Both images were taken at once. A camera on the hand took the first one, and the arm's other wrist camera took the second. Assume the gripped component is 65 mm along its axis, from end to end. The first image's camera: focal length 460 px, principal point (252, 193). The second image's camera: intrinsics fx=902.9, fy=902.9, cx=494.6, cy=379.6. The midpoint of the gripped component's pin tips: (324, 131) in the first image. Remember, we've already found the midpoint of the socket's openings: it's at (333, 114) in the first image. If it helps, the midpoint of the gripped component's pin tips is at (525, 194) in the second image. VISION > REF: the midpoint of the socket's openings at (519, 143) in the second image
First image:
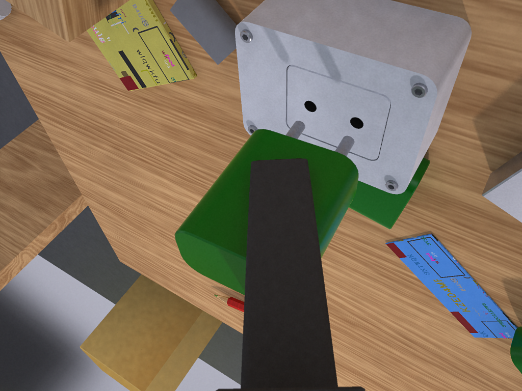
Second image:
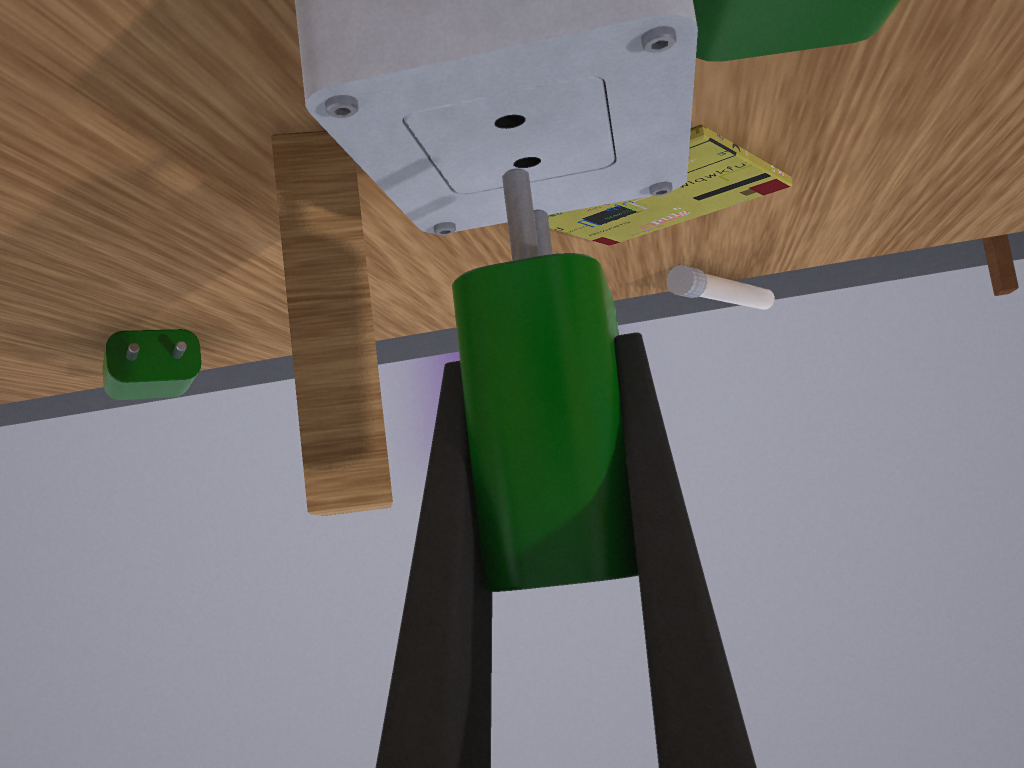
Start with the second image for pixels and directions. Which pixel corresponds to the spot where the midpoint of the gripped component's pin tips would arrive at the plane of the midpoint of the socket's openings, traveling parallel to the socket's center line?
(518, 140)

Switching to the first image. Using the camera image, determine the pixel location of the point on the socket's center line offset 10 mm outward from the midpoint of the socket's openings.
(320, 130)

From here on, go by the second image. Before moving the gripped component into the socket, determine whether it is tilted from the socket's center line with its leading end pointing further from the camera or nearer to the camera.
further

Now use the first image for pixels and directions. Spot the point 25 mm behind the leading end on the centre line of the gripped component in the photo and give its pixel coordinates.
(293, 178)

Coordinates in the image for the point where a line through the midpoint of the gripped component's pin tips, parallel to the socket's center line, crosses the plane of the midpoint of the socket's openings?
(336, 115)

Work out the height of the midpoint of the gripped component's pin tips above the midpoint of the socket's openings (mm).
9.8

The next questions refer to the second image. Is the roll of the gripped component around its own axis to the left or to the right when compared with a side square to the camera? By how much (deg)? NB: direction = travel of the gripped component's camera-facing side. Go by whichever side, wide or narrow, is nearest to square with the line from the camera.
8° left

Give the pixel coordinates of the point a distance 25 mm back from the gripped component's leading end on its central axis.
(543, 334)

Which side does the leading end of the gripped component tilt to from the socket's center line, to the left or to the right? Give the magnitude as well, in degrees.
1° right

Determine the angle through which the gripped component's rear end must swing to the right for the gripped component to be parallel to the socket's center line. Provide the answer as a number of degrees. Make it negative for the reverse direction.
1

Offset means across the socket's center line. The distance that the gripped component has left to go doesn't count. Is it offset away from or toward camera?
Toward

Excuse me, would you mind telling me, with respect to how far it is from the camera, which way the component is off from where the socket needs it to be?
Too near the camera

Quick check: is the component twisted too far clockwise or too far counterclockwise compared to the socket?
counterclockwise

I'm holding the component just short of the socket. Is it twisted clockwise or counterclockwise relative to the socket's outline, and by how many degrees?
Counterclockwise, 2 degrees.

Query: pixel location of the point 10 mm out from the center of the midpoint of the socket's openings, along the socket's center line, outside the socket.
(526, 198)
